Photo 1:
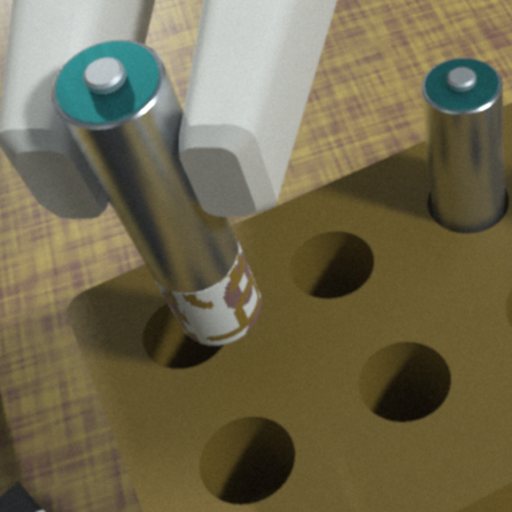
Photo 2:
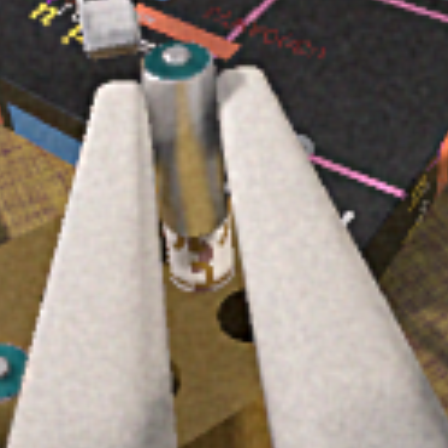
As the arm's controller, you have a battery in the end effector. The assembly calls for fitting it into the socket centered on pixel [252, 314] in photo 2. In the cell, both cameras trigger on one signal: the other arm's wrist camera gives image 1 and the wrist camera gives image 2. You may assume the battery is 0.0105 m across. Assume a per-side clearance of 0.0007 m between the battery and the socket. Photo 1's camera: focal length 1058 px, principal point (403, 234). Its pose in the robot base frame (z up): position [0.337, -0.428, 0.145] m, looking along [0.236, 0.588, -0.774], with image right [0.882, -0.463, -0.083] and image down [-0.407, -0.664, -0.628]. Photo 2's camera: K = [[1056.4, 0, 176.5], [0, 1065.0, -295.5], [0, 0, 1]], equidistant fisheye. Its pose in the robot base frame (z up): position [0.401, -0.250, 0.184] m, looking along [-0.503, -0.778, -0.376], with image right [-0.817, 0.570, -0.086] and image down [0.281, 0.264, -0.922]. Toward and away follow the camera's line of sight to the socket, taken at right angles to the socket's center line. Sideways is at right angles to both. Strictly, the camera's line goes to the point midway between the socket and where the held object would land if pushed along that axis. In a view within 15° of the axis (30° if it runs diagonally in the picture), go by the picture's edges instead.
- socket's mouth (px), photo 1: (186, 331)
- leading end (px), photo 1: (220, 308)
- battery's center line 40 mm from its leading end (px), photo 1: (120, 108)
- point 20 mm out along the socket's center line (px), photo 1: (146, 239)
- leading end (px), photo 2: (202, 272)
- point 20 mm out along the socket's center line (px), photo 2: (247, 244)
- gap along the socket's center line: 9.9 mm
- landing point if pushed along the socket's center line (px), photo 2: (206, 305)
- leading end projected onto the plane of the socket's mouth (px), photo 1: (236, 351)
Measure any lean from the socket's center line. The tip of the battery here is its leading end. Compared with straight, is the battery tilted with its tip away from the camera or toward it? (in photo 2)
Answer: It's tilted with its tip toward the camera.
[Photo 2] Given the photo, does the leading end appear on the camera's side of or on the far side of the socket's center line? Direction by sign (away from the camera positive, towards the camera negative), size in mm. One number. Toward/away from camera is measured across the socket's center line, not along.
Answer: 3.0
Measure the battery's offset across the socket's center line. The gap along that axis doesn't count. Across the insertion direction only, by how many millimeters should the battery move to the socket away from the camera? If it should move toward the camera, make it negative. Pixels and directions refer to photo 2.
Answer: -3.0 mm
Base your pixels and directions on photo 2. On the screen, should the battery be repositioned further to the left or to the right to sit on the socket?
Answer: It should be repositioned further to the right.
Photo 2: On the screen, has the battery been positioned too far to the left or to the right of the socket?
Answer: It has been positioned too far to the left.
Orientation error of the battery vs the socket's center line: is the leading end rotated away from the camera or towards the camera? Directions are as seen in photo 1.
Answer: away
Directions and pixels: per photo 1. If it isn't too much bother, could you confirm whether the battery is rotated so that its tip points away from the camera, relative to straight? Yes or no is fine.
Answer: Yes
